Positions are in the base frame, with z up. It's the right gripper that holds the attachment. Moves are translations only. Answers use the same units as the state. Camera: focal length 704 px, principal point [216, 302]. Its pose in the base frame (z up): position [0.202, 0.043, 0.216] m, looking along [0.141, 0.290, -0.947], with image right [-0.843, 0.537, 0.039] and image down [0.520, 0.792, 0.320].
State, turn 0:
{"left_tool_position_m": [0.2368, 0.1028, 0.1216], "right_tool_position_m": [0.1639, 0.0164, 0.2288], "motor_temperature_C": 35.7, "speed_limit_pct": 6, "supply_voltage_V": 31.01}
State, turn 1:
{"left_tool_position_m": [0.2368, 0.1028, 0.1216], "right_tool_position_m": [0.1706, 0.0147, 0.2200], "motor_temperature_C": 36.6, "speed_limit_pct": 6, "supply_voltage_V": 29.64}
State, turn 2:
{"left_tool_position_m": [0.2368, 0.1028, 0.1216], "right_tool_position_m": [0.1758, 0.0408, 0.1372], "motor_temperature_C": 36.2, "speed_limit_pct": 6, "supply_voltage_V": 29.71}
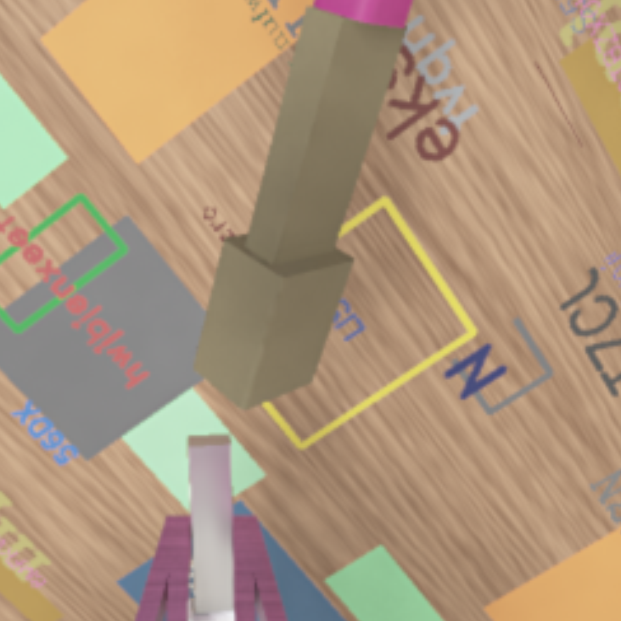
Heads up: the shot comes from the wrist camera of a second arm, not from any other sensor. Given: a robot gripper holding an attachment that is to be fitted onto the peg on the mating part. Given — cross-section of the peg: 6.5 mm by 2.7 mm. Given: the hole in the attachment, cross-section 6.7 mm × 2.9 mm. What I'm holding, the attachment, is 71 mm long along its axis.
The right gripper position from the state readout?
[0.1758, 0.0408, 0.1372]
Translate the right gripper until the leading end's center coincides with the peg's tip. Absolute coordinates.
[0.1869, 0.0469, 0.1350]
